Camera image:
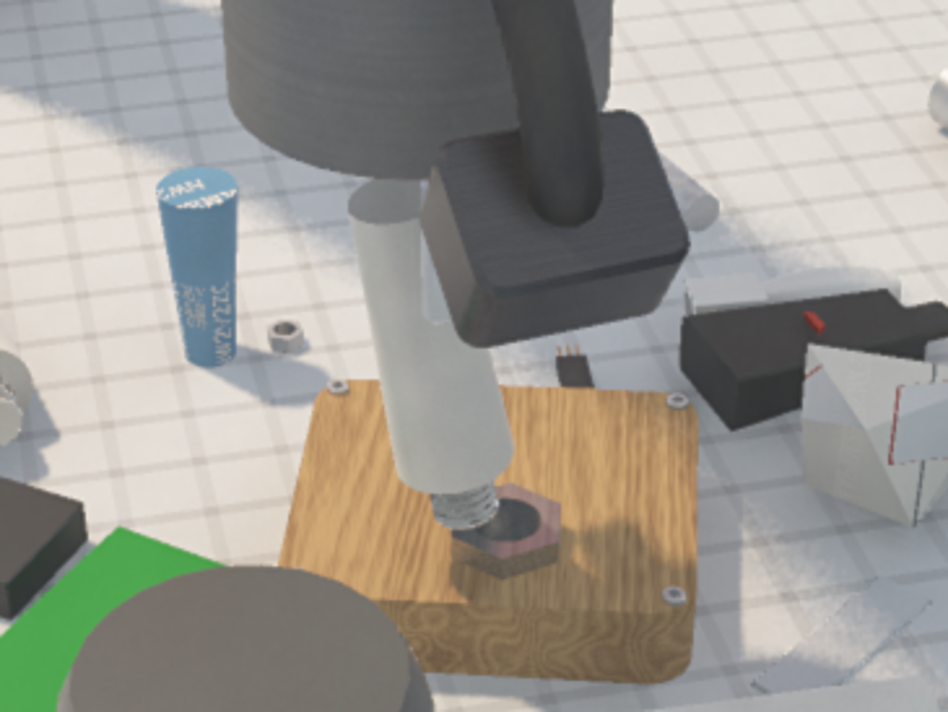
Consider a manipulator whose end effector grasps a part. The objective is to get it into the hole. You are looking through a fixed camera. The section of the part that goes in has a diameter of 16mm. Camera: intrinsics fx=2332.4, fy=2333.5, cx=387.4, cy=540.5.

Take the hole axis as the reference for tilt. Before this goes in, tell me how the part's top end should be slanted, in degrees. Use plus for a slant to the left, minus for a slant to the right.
-10°

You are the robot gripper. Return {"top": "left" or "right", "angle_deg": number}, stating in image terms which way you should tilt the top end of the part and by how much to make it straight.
{"top": "right", "angle_deg": 10}

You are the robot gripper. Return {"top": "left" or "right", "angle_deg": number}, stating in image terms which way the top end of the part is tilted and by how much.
{"top": "left", "angle_deg": 10}

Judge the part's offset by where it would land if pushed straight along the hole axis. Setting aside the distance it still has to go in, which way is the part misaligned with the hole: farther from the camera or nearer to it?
Nearer

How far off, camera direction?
3 mm too close to the camera.

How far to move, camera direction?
3 mm away from the camera.

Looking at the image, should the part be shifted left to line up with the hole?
No

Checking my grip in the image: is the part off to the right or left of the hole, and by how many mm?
Left, 9 mm
